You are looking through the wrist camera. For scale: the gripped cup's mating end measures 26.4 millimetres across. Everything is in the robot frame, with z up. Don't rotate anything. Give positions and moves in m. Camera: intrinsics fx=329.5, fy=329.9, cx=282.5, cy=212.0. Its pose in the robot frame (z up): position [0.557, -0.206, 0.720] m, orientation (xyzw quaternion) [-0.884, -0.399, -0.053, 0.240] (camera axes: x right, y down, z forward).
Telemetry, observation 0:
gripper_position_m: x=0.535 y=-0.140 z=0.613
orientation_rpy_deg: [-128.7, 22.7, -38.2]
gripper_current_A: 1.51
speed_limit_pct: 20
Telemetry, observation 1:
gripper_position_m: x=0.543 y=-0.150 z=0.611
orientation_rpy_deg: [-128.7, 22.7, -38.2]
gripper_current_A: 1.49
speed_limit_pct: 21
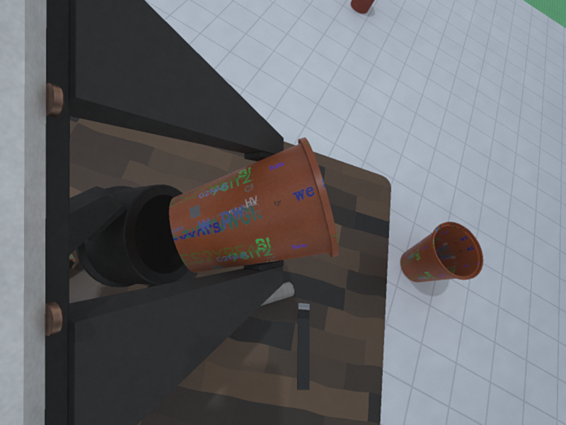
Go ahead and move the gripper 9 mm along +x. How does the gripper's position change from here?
x=0.009 y=0.000 z=0.000
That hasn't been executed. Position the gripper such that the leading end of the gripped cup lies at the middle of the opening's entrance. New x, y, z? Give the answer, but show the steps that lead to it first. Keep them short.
Now at x=0.543 y=-0.150 z=0.611
Move by x=-0.007 y=-0.003 z=-0.010
x: 0.543 - 0.007 = 0.536
y: -0.150 - 0.003 = -0.153
z: 0.611 - 0.010 = 0.601
Final answer: x=0.536 y=-0.153 z=0.601
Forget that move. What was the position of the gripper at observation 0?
x=0.535 y=-0.140 z=0.613
